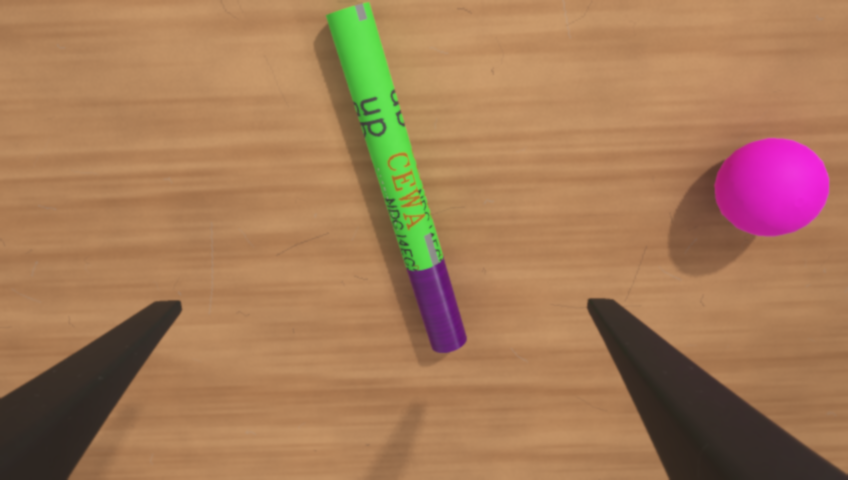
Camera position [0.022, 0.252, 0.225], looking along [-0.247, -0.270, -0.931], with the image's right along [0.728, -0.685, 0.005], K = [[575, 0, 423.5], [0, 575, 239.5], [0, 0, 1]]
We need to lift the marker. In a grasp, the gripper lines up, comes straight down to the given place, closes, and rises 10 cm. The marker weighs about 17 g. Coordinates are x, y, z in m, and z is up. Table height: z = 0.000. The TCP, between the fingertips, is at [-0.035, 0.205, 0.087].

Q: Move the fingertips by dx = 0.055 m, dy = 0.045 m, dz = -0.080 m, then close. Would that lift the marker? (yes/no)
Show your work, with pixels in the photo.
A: Open fingertips: [265, 21] and [574, 20]
Their height above the table: 0.008 m
Way in: clear.
The fingers overlap it by 0.008 m from their tips.
Width at the pads: 0.015 m
Once gripped, the pads press on it head-on.
Weight: about 17 g
Center of mass: [404, 194], 0.066 m horizontally from the middle of where it's gripped
The pads can hold that.
Answer: yes
